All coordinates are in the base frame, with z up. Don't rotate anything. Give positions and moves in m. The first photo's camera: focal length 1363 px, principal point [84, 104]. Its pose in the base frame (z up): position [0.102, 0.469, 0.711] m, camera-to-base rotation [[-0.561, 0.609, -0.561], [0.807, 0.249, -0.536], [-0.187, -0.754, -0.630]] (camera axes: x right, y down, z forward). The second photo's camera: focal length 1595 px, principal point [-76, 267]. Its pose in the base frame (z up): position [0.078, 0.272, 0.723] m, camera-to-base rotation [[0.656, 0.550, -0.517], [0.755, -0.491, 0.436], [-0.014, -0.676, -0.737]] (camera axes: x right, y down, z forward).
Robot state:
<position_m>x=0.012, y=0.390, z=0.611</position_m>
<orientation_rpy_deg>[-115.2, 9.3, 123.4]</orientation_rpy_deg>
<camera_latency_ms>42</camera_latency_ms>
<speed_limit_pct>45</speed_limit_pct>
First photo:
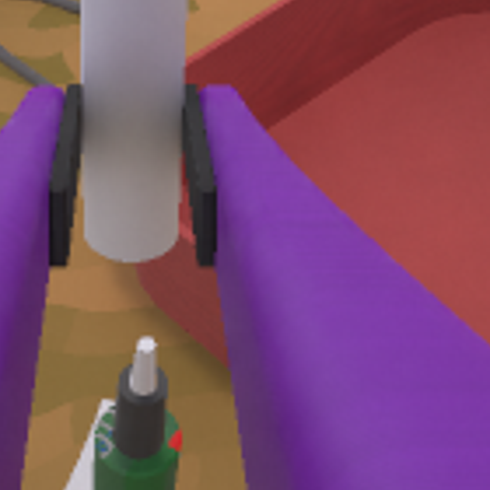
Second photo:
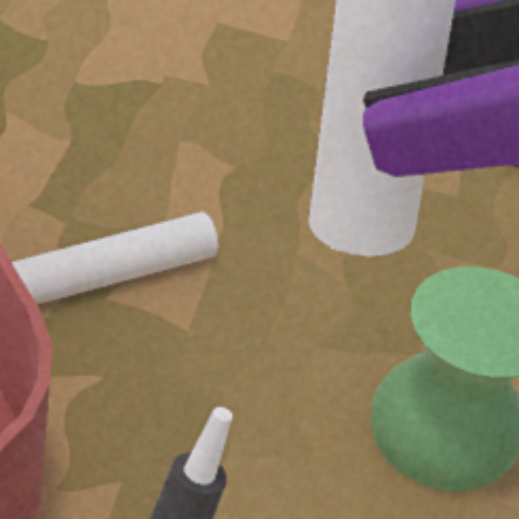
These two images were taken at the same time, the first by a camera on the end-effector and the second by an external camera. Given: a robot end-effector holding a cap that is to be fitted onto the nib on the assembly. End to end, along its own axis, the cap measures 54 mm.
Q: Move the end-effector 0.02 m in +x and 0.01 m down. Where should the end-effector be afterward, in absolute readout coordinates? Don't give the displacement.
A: x=0.032, y=0.390, z=0.601
